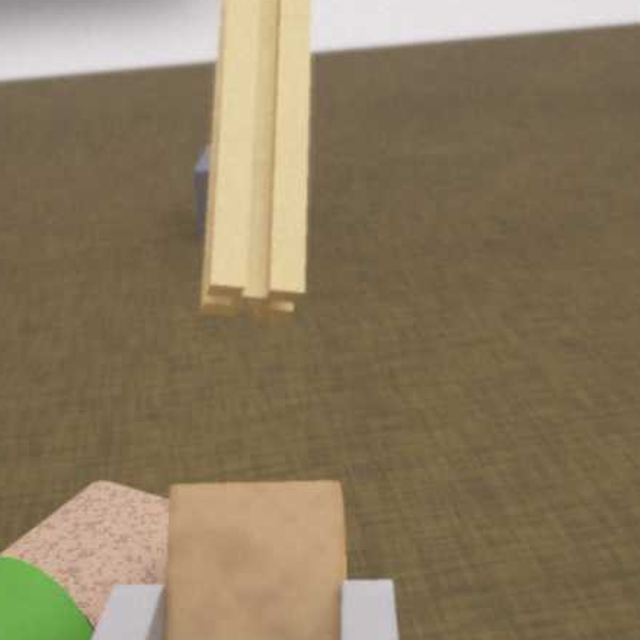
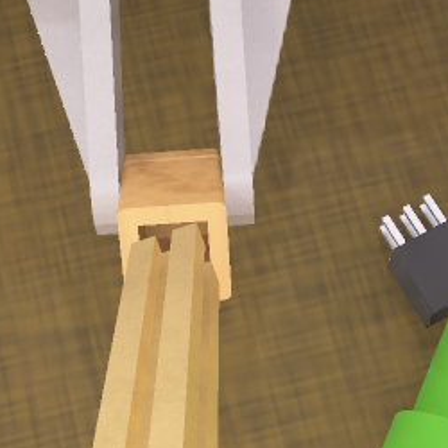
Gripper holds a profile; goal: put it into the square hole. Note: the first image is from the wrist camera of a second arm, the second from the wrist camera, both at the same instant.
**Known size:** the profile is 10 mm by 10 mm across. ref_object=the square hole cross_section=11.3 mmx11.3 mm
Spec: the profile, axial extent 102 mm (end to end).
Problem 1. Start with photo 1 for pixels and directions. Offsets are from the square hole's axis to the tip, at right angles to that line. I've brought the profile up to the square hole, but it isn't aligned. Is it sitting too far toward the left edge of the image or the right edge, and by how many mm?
The left edge, 1.5 mm

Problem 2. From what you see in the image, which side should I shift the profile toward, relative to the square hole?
The right

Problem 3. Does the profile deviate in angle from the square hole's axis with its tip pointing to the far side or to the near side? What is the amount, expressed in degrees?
Far side, 2 degrees

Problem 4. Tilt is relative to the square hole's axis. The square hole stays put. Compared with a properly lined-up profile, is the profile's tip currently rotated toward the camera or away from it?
The tip is rotated 2° away from the camera.

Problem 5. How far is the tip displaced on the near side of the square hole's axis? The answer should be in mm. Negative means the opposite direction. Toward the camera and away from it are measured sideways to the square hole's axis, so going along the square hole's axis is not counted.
7.7

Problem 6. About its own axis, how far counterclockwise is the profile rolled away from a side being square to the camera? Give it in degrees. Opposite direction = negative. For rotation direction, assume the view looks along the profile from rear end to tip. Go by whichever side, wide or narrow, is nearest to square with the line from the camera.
8

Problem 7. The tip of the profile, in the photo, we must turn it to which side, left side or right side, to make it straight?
right

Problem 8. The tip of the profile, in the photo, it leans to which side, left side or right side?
left

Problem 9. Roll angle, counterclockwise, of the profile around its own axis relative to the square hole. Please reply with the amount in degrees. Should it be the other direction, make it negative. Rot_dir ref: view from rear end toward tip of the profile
16
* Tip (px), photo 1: (250, 303)
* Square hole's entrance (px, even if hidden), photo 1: (262, 498)
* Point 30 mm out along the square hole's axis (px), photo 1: (264, 247)
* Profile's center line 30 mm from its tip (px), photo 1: (261, 68)
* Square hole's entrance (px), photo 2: (175, 255)
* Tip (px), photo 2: (175, 263)
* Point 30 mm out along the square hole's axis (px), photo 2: (175, 344)
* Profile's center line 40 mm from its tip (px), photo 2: (162, 400)
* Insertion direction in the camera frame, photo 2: [-0.01, -0.40, 0.92]
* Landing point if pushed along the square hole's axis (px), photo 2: (175, 210)
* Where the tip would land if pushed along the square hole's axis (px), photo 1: (248, 484)
